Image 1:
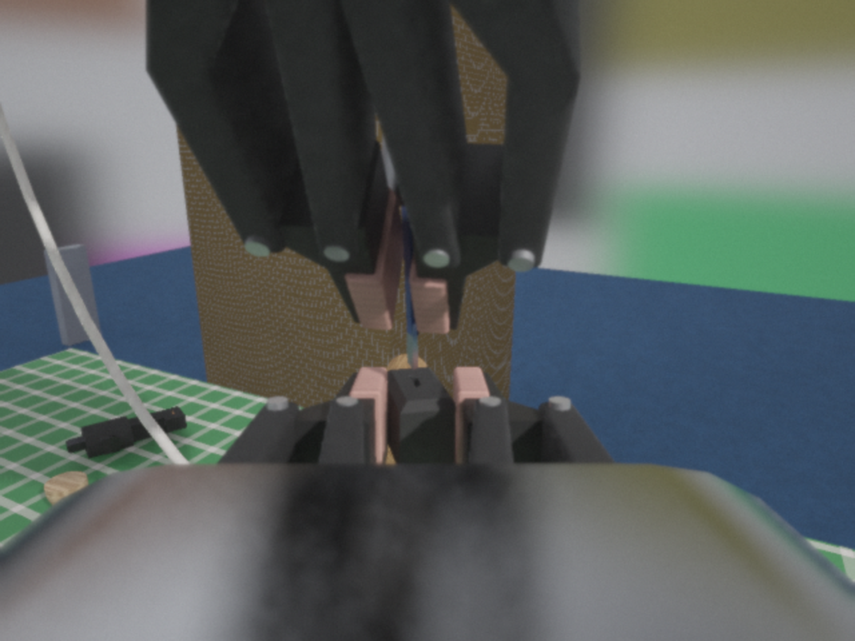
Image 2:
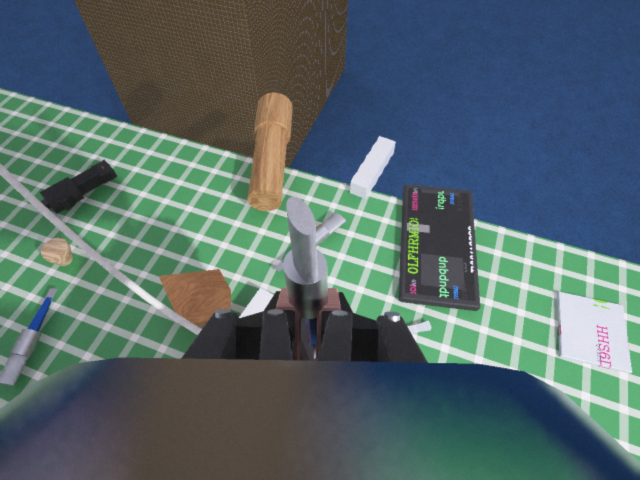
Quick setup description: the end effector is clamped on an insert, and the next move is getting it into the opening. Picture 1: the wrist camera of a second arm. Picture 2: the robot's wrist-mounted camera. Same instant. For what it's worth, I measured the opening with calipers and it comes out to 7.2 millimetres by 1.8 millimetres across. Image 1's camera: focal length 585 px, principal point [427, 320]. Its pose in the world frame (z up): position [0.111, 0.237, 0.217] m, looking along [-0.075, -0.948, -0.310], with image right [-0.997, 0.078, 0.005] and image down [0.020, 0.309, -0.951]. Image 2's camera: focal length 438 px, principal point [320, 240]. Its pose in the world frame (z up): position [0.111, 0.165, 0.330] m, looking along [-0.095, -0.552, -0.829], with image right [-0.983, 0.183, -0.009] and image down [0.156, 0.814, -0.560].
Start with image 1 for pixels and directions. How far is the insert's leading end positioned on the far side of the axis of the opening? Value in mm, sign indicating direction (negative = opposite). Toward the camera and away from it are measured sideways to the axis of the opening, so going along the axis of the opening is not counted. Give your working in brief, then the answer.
Image 1: tip at [413, 366], opening at [415, 381]
Image 2: tip at [313, 351], opening at [312, 333]
Let g be the gap along the axis, d the offset away from image 1's camera, and s the offset to the right in image 1
s ≈ -0.8 mm
In image 1 it looks 3.7 mm out along the axis: 0.91 g + 0.41 d = 3.7
In image 2 it looks -7.0 mm out along the axis: 0.38 g + 0.92 d + 0.11 s = -7.0
Solving: g = 9.2 mm, d = -11.3 mm
Answer: -11.3
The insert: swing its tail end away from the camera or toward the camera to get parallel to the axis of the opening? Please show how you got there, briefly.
Tip at [413, 366]
20 mm back along its center line: [412, 284]
If it were straight, that would be at [415, 286]
The difference has a component of 2.2 px away from the camera
At about 1.07 px/mm, that's 2.2 / 1.07 = 2.1 mm
Its tail end leans asin(2.1 / 20) = 6° that way, so its tip points toward the camera
Answer: toward
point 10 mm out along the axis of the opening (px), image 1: [416, 346]
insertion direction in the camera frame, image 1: [-0.03, 0.95, 0.31]
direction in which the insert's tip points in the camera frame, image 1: [0.00, 0.98, 0.21]
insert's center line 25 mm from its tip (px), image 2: [310, 320]
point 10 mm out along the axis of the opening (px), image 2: [312, 324]
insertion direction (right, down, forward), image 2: [-0.02, 0.56, 0.83]
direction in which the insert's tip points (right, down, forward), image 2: [0.03, 0.64, 0.77]
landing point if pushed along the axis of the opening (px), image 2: [312, 359]
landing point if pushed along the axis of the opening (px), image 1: [412, 399]
